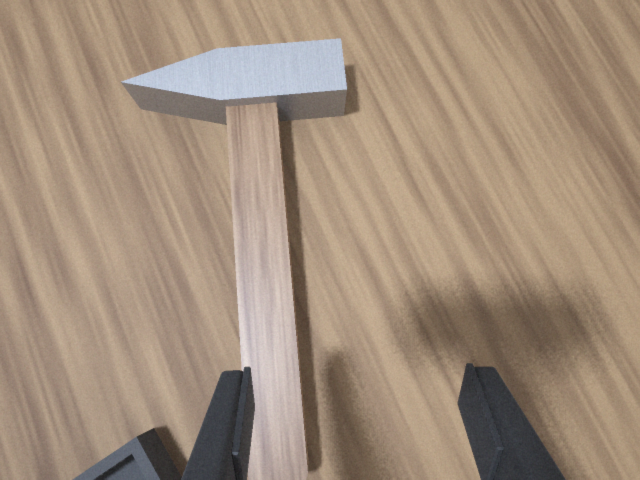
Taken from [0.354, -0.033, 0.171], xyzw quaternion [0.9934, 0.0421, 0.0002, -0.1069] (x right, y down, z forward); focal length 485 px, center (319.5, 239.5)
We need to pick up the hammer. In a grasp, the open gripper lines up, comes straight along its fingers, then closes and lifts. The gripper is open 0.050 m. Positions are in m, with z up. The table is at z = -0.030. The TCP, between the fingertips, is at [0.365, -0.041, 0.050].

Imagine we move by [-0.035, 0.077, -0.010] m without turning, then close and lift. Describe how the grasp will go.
The fingers miss it, and close on air.

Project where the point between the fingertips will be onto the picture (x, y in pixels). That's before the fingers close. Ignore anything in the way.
[254, 100]

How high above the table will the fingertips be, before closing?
0.070 m
